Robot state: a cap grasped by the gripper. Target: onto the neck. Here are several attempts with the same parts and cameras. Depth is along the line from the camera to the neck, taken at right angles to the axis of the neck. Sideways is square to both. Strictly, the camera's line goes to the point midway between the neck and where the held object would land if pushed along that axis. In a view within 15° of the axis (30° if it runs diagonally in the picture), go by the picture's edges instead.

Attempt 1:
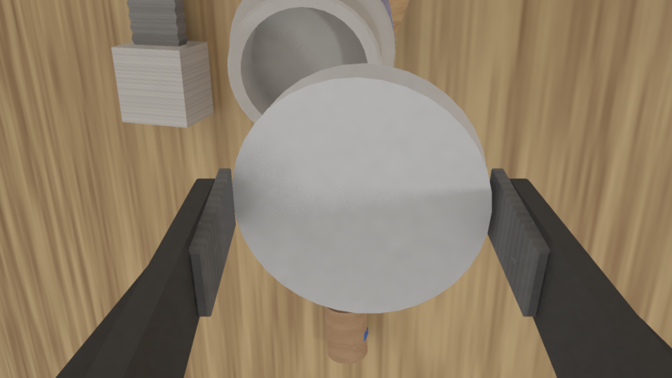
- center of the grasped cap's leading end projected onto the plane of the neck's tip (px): (367, 90)
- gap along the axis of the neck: 60 mm

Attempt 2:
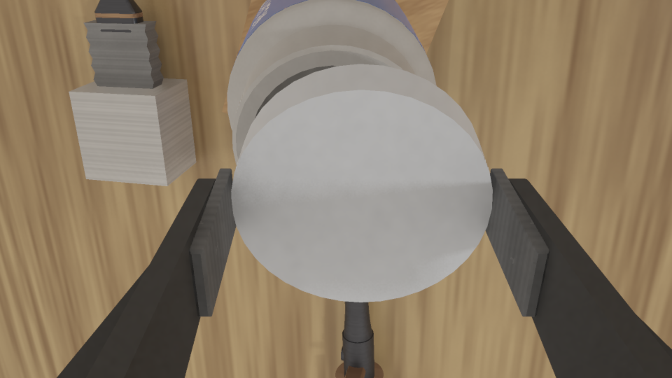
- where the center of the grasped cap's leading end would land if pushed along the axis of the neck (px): (357, 148)
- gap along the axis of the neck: 14 mm

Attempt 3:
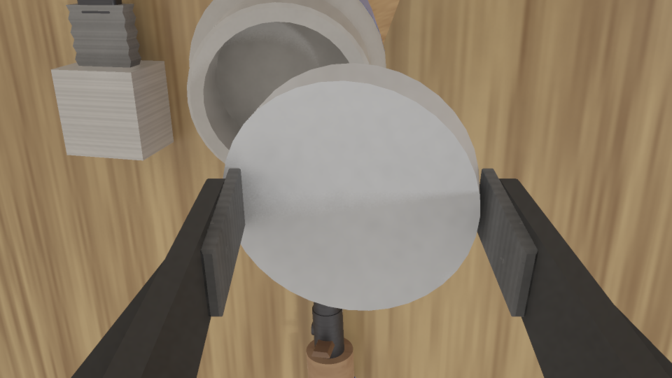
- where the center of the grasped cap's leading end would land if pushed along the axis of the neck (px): (351, 131)
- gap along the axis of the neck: 28 mm

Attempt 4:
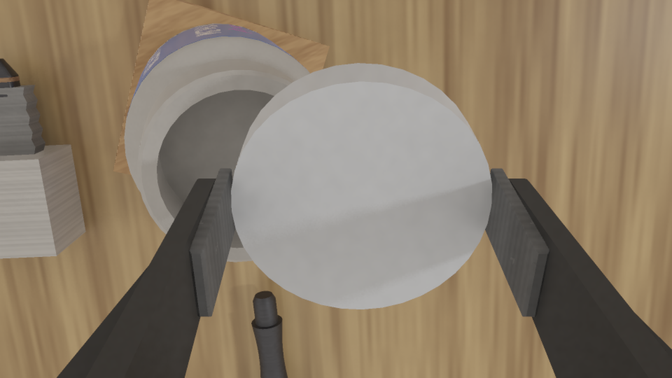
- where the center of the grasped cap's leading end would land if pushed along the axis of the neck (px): (337, 155)
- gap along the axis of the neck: 18 mm

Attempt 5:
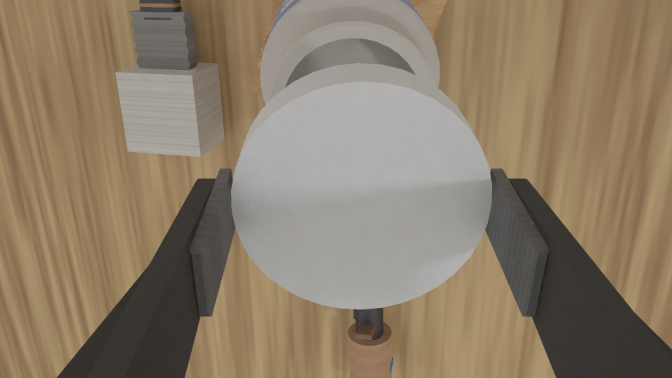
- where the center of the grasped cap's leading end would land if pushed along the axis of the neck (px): (352, 108)
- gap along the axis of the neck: 42 mm

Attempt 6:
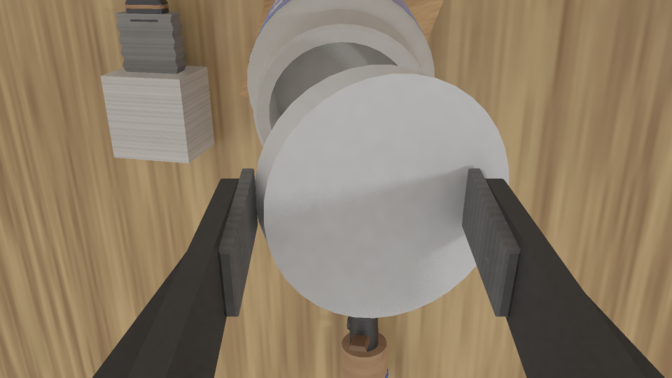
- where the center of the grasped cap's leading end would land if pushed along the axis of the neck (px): (364, 122)
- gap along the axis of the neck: 34 mm

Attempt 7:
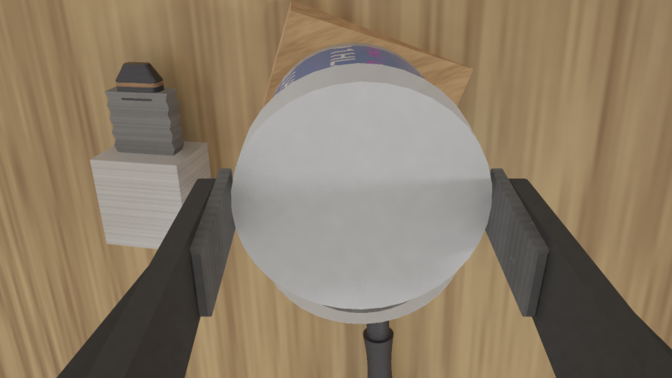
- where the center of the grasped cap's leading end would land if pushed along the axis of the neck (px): (358, 177)
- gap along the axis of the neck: 1 mm

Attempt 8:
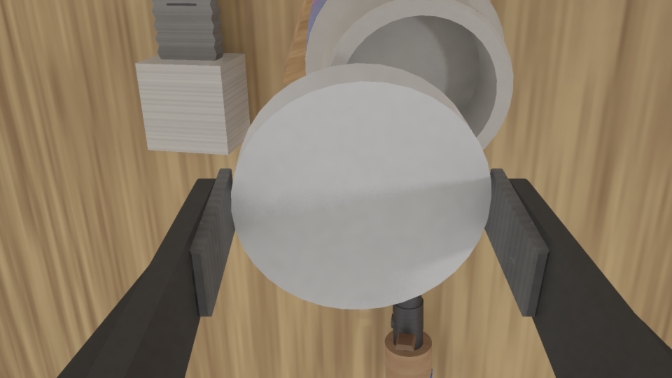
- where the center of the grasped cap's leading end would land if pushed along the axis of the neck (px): (352, 131)
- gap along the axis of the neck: 26 mm
